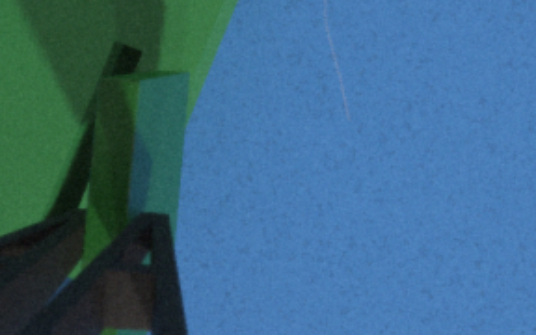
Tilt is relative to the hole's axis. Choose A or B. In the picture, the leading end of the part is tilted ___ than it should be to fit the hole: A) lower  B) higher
A

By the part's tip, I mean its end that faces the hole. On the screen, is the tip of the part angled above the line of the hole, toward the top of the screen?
No

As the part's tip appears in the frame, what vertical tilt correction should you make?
Tip tilted up

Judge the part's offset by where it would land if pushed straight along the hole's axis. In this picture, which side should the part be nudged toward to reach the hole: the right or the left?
It should be nudged toward the left.

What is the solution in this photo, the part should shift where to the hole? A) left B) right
A

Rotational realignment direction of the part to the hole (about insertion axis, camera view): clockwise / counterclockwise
clockwise

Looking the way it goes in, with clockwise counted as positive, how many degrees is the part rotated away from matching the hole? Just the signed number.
-18

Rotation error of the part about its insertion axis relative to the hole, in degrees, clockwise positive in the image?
-18

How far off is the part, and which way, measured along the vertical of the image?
6.5 mm toward the bottom

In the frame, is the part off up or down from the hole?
down
